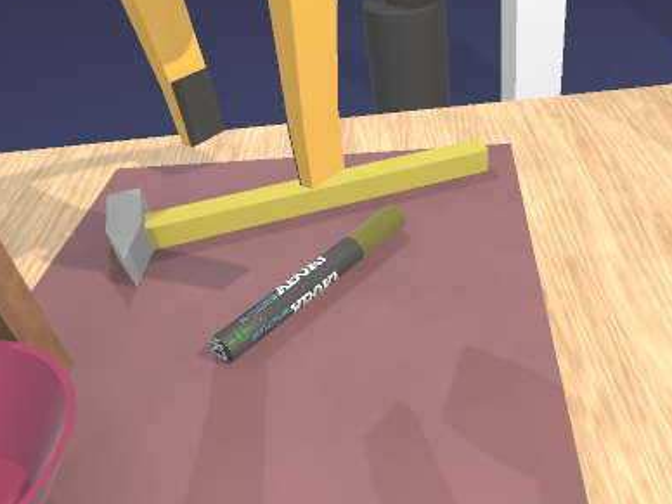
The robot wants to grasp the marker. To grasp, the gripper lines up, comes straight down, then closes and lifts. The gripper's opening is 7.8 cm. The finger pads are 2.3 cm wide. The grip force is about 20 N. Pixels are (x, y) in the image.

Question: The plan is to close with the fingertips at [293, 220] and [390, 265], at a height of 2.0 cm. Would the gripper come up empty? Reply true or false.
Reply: true
